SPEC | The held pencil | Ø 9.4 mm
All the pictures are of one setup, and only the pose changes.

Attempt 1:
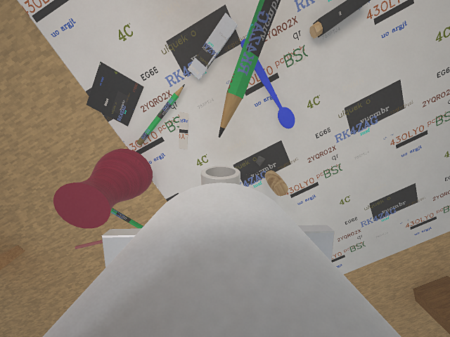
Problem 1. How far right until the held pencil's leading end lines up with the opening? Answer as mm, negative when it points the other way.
+0.7

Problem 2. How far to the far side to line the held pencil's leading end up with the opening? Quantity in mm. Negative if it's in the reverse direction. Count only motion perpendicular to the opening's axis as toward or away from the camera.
+4.6

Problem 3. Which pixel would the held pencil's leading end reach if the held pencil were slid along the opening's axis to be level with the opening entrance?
[219, 174]

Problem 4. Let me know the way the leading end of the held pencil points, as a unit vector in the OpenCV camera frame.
[-0.36, 0.89, 0.29]

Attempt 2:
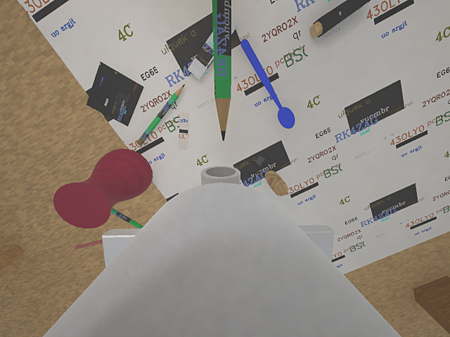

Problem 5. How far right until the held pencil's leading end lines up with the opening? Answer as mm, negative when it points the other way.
-1.6

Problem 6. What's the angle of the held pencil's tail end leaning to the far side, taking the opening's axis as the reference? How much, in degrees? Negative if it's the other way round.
-1

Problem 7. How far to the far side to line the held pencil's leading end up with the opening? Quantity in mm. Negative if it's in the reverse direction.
-0.4

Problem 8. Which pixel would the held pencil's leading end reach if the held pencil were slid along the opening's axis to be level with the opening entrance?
[223, 171]

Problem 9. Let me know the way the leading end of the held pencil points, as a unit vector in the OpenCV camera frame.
[0.00, 0.94, 0.33]

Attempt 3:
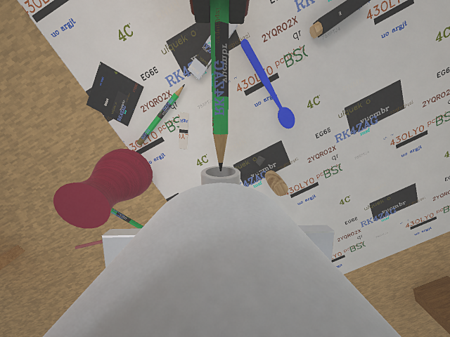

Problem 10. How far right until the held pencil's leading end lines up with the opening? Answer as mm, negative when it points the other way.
0.0

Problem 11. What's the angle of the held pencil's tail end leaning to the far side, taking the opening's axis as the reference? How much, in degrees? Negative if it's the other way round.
0

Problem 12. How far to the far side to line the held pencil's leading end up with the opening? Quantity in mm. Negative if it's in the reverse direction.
0.0

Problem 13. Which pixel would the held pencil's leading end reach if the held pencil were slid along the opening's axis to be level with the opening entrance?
[220, 171]

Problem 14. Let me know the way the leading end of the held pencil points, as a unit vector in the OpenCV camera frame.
[-0.01, 0.95, 0.32]

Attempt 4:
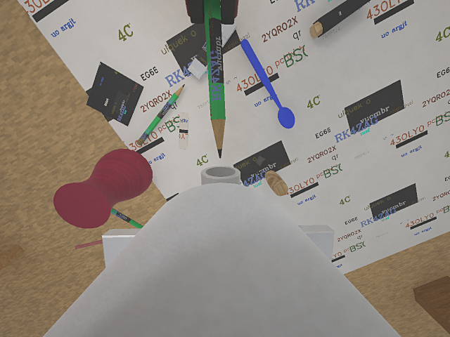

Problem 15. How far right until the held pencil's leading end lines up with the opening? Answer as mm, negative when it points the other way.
+0.2

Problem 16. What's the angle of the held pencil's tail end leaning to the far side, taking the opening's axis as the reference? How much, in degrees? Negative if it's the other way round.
+10

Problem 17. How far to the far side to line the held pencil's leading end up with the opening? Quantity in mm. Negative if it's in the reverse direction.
-2.1

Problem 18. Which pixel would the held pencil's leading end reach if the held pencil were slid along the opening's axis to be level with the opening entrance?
[220, 170]

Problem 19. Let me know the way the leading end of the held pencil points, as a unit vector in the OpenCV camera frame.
[0.05, 0.99, 0.16]

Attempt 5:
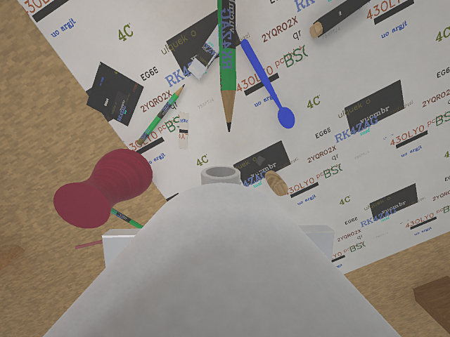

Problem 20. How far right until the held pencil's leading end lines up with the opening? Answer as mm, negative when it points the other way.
-4.8

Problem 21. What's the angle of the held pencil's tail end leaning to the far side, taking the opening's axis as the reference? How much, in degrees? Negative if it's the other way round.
0

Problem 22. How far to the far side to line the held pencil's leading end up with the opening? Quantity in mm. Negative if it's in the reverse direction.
-5.4

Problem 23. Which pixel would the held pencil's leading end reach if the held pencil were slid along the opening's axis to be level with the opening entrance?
[228, 168]

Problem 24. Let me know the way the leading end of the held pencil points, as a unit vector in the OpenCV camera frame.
[0.03, 0.95, 0.32]

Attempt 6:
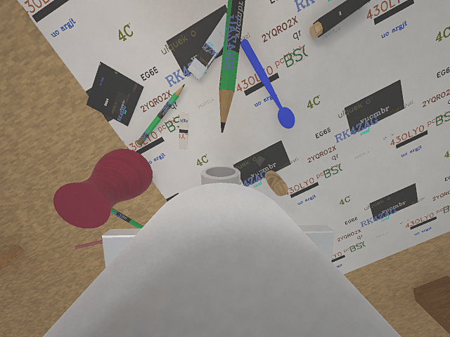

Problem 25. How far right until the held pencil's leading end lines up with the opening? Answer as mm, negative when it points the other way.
-0.9

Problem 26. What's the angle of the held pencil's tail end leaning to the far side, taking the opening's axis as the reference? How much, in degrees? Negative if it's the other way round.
+9

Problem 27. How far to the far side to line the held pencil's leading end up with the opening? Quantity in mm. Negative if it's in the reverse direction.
-1.6

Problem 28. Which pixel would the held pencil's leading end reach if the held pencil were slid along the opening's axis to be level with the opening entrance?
[222, 170]

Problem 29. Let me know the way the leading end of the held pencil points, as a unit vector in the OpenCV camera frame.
[-0.12, 0.98, 0.16]
